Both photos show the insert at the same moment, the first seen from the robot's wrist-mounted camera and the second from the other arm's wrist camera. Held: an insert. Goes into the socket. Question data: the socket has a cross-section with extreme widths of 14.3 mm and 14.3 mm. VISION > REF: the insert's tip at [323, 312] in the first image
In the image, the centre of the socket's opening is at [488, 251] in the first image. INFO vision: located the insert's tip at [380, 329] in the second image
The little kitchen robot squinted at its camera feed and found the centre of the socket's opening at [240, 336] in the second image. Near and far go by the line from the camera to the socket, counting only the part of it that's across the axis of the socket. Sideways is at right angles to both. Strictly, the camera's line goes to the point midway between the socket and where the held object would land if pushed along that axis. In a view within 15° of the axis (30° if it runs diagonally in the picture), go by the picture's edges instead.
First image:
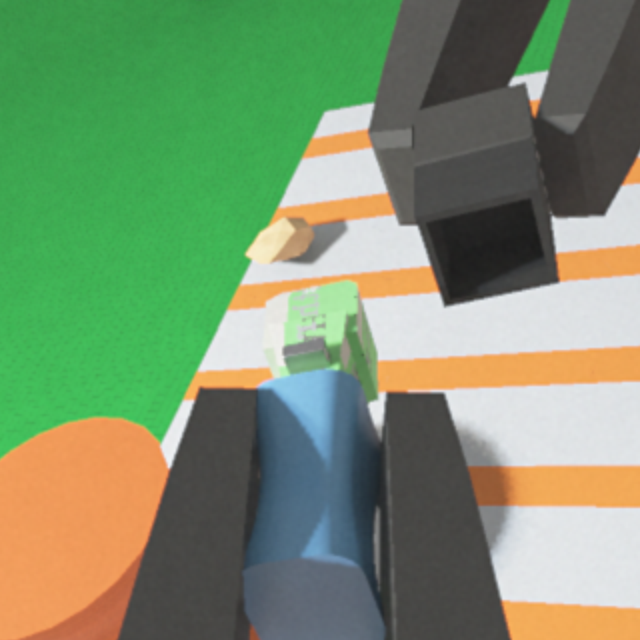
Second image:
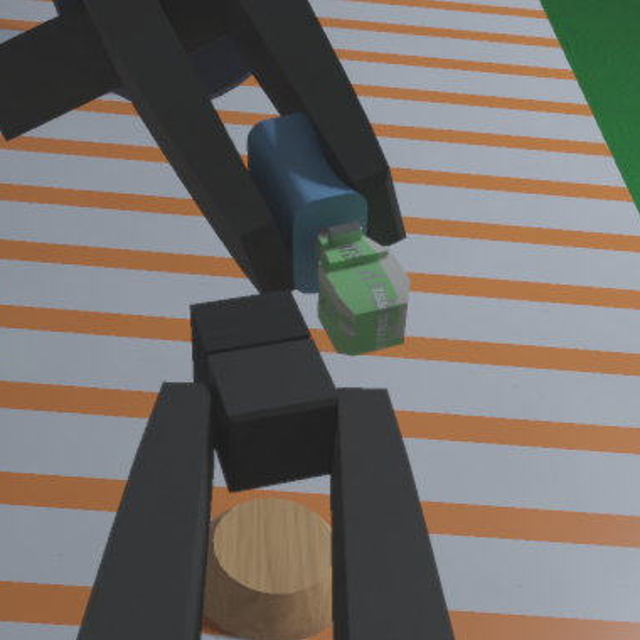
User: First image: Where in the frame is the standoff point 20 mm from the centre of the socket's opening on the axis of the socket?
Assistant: [495, 349]
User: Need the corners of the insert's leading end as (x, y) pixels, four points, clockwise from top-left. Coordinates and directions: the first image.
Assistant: [282, 293], [347, 279], [363, 330], [300, 343]
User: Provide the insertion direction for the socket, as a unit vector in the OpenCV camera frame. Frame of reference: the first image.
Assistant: [0.08, -0.75, 0.66]
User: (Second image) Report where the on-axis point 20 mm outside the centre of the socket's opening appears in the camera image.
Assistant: [213, 267]
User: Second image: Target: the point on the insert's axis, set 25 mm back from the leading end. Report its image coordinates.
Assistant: [330, 247]
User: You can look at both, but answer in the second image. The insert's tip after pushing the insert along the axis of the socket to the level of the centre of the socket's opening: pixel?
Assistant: [381, 331]
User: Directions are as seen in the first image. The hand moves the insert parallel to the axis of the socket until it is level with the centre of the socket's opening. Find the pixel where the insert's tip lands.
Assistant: [323, 310]
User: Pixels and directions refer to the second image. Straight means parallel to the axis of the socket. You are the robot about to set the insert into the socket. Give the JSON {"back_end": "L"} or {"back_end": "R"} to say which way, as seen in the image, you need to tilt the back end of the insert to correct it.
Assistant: {"back_end": "R"}
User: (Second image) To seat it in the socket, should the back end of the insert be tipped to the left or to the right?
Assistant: right
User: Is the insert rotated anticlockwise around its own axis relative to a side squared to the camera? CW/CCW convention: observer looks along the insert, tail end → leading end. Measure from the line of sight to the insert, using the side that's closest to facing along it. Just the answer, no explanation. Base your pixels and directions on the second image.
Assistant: Yes
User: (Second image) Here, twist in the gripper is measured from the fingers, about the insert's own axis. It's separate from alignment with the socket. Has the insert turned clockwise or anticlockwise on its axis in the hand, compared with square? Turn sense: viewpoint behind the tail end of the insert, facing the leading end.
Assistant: Anticlockwise
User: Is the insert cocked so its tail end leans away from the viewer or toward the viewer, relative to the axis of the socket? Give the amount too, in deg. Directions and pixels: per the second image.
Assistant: 2° toward
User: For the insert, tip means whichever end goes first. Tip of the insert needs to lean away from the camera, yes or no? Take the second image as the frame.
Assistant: No
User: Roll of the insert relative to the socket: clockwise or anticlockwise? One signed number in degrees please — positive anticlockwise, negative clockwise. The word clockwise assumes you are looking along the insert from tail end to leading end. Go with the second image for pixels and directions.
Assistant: -3
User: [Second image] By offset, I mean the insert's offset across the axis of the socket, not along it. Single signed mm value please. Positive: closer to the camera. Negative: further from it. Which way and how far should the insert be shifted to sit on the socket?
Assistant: 13
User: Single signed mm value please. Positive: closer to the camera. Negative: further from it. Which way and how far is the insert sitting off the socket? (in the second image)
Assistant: -13
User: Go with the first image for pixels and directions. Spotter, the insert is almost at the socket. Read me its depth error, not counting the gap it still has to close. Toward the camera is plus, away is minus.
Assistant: -11 mm
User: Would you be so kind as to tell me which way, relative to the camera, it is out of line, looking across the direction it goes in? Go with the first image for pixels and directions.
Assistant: Away from the camera
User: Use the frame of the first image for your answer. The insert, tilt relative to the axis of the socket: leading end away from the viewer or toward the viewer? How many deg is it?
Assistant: 2° away
